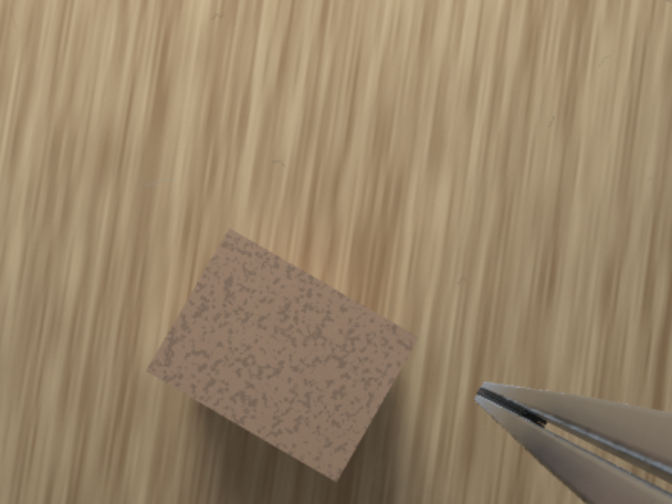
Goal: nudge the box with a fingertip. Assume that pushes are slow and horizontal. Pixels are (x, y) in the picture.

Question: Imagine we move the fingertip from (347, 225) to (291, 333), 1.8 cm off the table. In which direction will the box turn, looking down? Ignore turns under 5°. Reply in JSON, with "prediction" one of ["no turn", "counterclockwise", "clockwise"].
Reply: {"prediction": "no turn"}
